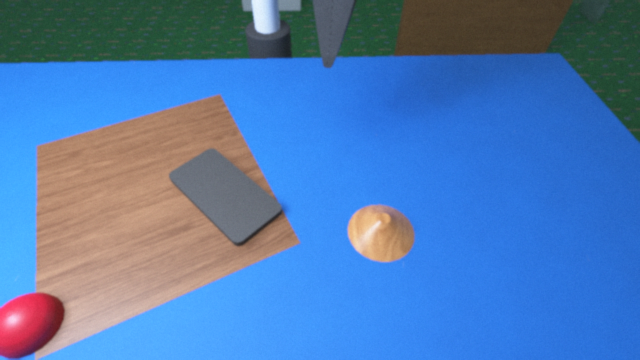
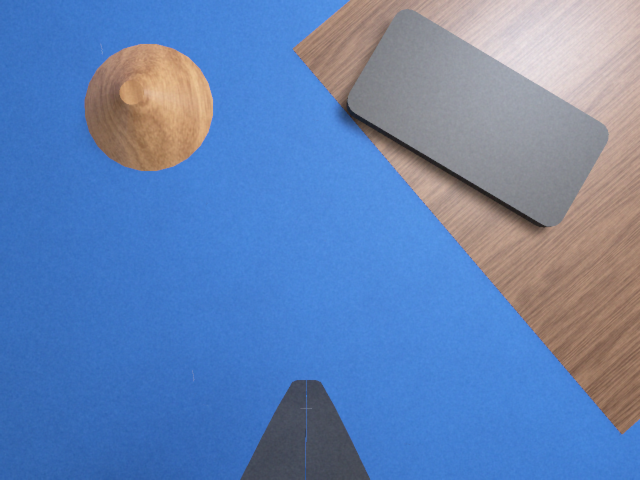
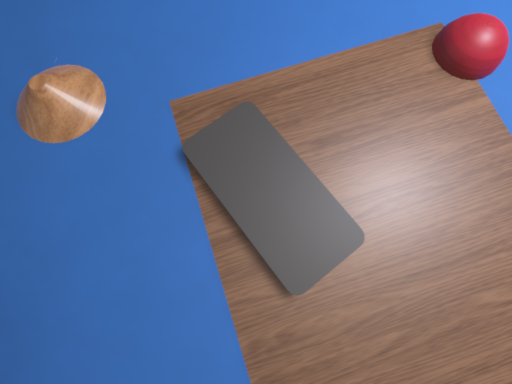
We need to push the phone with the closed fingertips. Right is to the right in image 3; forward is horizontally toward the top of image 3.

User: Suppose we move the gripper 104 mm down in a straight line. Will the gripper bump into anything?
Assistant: No.
